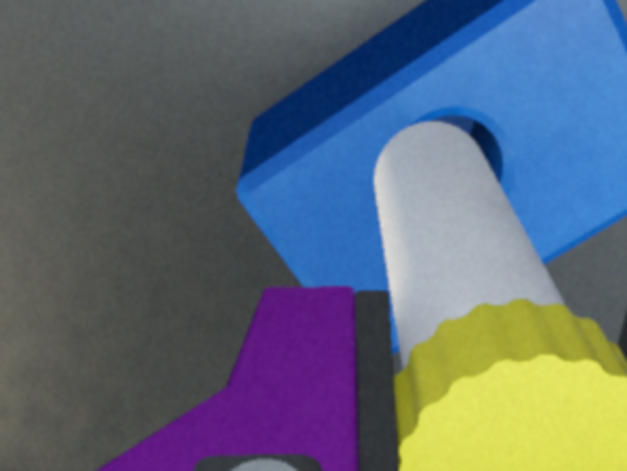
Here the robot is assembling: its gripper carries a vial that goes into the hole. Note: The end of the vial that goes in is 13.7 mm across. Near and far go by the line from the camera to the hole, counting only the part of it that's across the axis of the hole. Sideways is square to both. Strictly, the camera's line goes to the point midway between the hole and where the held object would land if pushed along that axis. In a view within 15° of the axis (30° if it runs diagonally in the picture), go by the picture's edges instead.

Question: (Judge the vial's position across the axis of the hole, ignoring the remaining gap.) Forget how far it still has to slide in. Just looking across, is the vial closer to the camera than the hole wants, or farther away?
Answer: closer

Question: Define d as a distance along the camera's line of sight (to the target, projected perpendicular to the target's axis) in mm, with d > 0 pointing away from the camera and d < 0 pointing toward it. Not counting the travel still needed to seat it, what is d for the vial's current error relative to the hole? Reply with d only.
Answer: -5.3

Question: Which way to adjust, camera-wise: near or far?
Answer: Far.

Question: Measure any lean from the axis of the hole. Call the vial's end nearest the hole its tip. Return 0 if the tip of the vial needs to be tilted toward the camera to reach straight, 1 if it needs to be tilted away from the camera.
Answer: 0

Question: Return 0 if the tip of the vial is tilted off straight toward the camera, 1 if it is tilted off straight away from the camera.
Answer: 1

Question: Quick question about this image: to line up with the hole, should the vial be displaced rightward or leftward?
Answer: It should be displaced rightward.

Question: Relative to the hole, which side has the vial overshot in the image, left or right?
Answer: Left

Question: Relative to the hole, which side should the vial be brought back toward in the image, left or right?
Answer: Right
